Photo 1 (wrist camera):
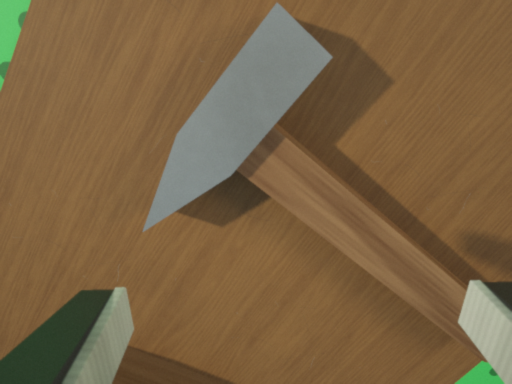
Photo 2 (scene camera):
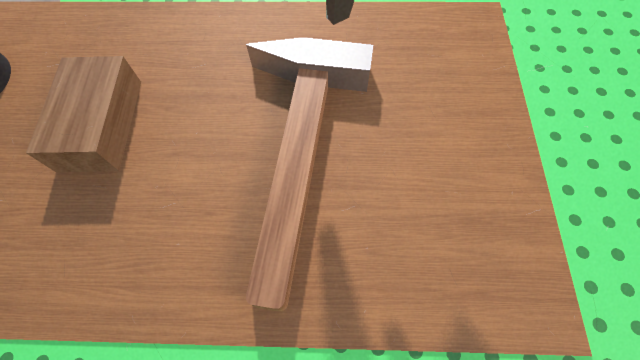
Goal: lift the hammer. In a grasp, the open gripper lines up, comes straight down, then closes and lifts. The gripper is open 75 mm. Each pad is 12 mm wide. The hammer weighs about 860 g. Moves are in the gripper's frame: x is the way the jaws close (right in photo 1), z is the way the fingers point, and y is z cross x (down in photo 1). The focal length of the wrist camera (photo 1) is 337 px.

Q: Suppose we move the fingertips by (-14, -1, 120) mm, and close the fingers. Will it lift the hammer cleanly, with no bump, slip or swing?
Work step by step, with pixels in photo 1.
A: Open fingertips: (175, 153) and (310, 151)
Their height above the table: 6 mm
Way in: a finger hits the hammer at (163, 171).
Answer: No.

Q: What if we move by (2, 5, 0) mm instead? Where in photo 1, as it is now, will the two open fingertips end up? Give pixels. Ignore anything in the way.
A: (141, 323) and (465, 316)

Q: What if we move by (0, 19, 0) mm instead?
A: (143, 369) and (444, 363)

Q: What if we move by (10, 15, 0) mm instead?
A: (183, 356) and (489, 349)
